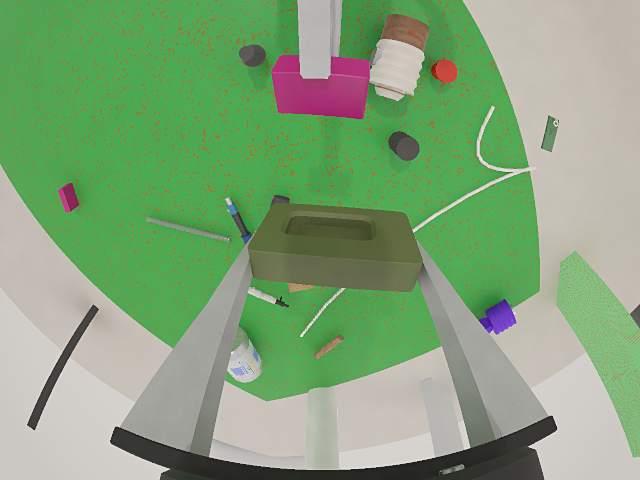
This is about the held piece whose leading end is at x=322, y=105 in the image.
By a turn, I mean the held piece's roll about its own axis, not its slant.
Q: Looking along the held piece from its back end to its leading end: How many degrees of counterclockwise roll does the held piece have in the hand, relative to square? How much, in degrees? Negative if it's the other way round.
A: +5
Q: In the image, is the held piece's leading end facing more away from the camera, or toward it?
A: away
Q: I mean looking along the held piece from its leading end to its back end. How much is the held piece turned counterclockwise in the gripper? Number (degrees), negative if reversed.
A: -5
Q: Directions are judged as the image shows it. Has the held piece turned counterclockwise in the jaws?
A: yes
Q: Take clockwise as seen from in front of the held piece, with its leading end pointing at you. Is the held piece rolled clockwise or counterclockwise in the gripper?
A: clockwise
